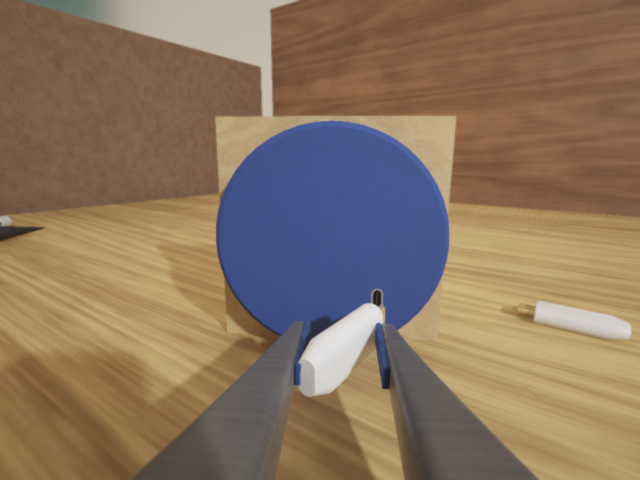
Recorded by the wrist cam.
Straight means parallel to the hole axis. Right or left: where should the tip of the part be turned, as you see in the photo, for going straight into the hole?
left
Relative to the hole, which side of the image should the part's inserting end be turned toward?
Left
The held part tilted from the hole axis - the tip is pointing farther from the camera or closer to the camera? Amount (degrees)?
farther, 9°
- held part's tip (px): x=381, y=317
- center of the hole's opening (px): x=376, y=302
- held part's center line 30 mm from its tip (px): x=328, y=359
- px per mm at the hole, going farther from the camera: 2.8
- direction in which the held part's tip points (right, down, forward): [0.56, -0.16, 0.81]
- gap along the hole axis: 12.9 mm
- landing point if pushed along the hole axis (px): x=377, y=301
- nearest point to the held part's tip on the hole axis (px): x=380, y=318
